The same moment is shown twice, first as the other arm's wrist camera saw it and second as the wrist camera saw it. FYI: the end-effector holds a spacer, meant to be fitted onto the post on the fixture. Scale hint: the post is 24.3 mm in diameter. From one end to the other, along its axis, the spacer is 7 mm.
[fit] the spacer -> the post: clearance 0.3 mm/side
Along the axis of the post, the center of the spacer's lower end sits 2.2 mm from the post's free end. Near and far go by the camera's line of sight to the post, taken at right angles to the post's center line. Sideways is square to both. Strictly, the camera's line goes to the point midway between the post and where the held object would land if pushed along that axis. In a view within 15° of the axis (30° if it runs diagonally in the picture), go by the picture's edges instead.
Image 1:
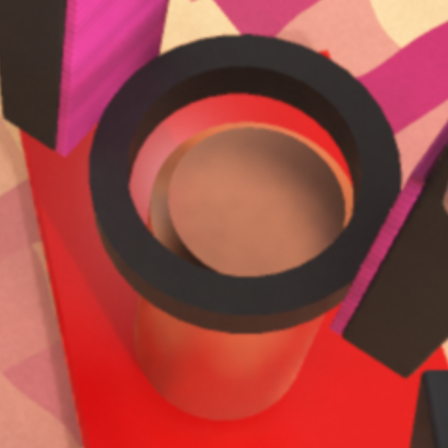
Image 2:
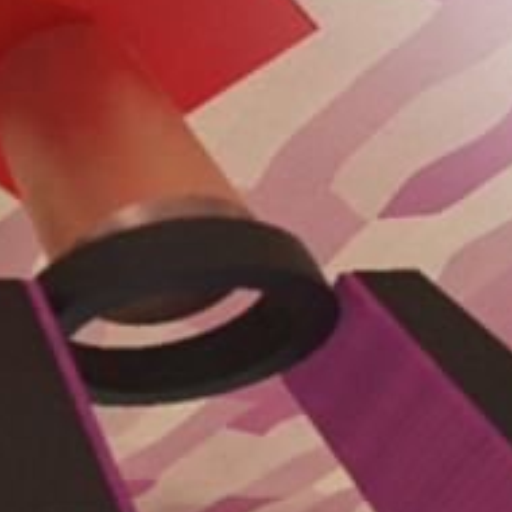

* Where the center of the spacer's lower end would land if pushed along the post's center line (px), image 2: [146, 283]
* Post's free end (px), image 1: [256, 201]
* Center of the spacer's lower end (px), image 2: [153, 297]
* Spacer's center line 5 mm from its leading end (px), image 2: [169, 334]
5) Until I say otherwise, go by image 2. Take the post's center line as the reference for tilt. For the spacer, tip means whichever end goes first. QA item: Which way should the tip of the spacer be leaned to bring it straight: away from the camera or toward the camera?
The tip should be leaned 6° away from the camera.
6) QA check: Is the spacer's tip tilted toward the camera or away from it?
The tip is tilted 6° toward the camera.
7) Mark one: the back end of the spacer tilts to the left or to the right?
left
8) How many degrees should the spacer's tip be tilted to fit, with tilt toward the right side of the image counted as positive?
-4°
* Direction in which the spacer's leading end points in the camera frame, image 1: [0.06, 0.44, 0.89]
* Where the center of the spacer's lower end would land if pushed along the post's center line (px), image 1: [238, 201]
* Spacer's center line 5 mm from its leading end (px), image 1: [242, 172]
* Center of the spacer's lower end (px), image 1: [240, 191]
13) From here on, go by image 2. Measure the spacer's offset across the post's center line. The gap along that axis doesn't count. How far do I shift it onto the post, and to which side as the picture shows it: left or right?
2.2 mm to the right
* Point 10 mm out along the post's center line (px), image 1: [269, 155]
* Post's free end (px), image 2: [164, 276]
